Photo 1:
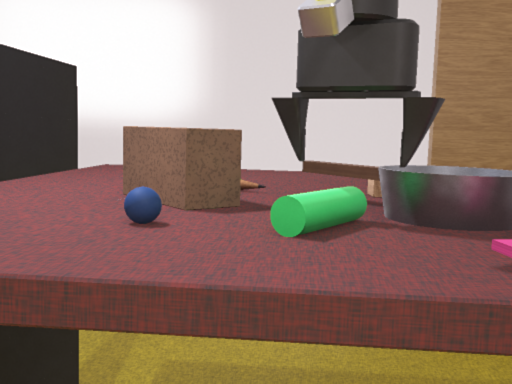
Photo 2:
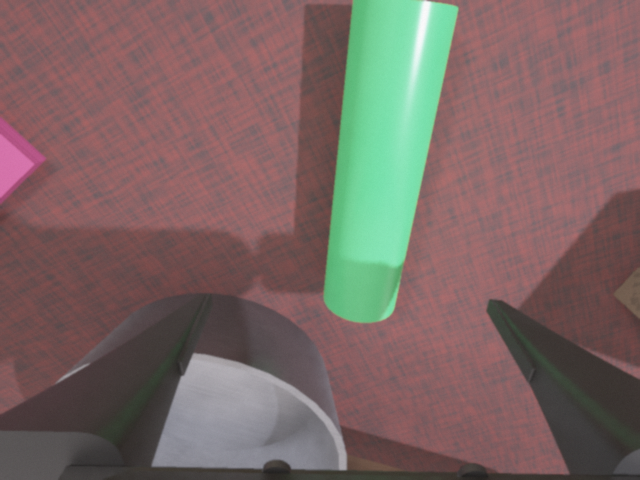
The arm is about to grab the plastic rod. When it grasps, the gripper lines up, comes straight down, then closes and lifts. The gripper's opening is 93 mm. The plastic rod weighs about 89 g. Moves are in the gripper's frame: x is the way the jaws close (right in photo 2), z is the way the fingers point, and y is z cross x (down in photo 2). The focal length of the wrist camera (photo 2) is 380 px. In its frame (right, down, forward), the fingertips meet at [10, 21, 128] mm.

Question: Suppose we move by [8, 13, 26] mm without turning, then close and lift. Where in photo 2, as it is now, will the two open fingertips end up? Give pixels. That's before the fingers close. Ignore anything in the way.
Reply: [252, 287] and [476, 291]

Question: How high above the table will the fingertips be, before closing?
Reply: 30 mm

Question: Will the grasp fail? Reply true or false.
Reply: true
